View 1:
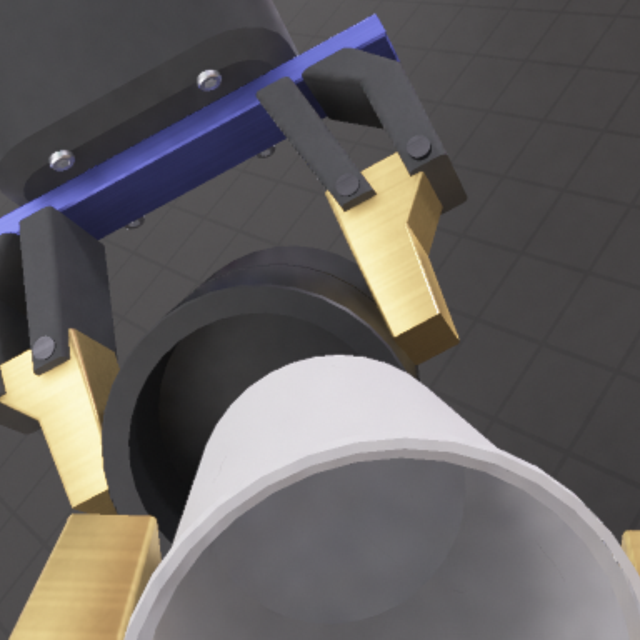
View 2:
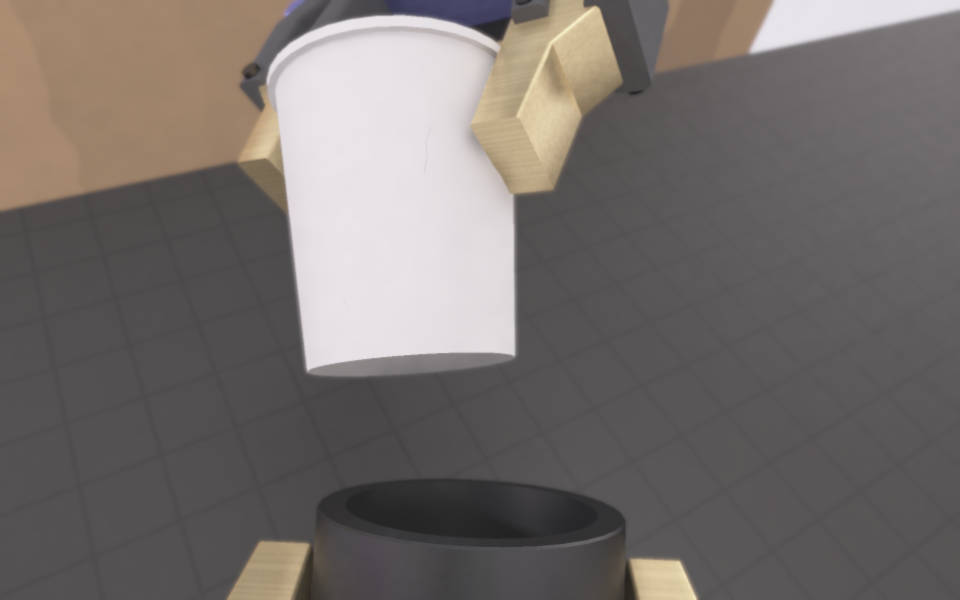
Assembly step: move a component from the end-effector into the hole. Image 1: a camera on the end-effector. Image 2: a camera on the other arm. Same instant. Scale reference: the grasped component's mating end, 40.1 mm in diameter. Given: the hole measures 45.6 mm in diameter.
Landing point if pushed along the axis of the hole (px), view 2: [405, 495]
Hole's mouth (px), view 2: [471, 505]
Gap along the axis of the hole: 24.9 mm
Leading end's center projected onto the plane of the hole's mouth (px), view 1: [343, 440]
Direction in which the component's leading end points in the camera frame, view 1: [-0.11, -0.03, 0.99]
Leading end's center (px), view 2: [413, 365]
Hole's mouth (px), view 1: [262, 447]
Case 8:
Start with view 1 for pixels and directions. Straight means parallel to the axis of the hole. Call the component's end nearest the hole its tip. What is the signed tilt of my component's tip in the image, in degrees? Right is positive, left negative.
-9°
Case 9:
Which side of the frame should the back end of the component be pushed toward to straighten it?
Left
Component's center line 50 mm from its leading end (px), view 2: [398, 127]
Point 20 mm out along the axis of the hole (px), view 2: [476, 395]
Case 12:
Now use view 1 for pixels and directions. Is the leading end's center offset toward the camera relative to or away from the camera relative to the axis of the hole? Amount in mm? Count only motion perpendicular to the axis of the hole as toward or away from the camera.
Toward, 4.9 mm
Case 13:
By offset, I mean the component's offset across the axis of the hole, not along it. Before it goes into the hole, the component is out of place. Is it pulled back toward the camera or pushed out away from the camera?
Pulled back
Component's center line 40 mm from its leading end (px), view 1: [371, 623]
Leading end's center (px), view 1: [335, 491]
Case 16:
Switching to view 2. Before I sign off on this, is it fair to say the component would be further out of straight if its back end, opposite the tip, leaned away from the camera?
Yes
